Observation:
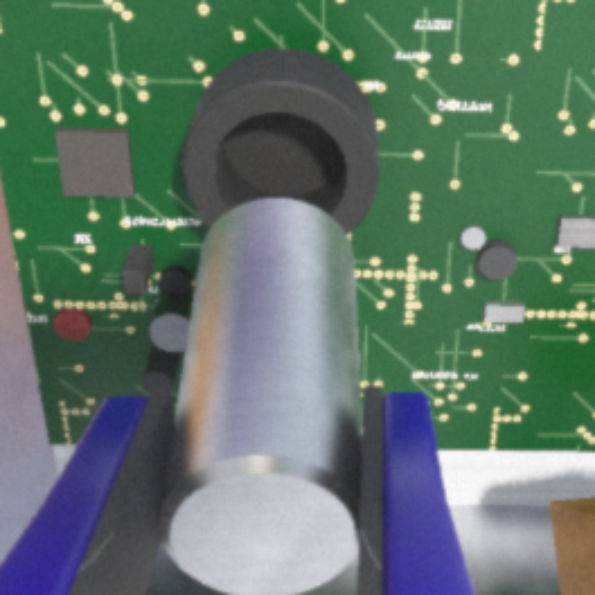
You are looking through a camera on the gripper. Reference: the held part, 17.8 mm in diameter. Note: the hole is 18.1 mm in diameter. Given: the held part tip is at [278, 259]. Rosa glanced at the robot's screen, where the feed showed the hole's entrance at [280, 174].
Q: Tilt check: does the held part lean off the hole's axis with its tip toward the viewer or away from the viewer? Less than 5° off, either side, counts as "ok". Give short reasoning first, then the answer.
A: Tip at [278, 259]
30 mm back along its center line: [268, 435]
If it were straight, that would be at [256, 424]
The difference has a component of 9.6 px away from the viewer
At about 8.11 px/mm, that's 9.6 / 8.11 = 1.2 mm
Its back end leans asin(1.2 / 30) = 2° that way, so its tip points toward the viewer
=> ok
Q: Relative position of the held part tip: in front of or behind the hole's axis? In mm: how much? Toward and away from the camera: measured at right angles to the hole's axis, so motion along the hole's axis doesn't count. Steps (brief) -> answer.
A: Tip at [278, 259], hole at [280, 174]
Gap along the axis ≈ 23.8 mm
Pushed straight in, it lands at [290, 167]
Its miss has a component of 8.2 px toward the viewer
Scale that way ≈ 6.66 px/mm
Offset = 8.2 / 6.66 = 1.2 mm
=> 1.2 mm in front
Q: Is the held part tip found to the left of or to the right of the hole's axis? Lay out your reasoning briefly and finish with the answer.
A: Tip at [278, 259], hole at [280, 174]
Gap along the axis ≈ 23.8 mm
Pushed straight in, it lands at [290, 167]
Its miss has a component of 8.6 px to the right
Scale that way ≈ 7.48 px/mm
Offset = 8.6 / 7.48 = 1.1 mm
=> right
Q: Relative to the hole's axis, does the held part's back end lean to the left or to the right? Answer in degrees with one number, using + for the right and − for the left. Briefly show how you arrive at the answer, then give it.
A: Tip at [278, 259]
30 mm back along its center line: [268, 435]
If it were straight, that would be at [256, 424]
The difference has a component of 13.9 px to the right
At about 10.63 px/mm, that's 13.9 / 10.63 = 1.3 mm
Its back end leans asin(1.3 / 30) = 2° that way, so its tip points to the left
=> 2
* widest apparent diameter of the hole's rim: 135 px
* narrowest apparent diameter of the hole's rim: 119 px
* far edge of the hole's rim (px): [272, 231]
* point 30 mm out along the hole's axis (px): [262, 295]
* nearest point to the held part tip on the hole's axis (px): [267, 267]
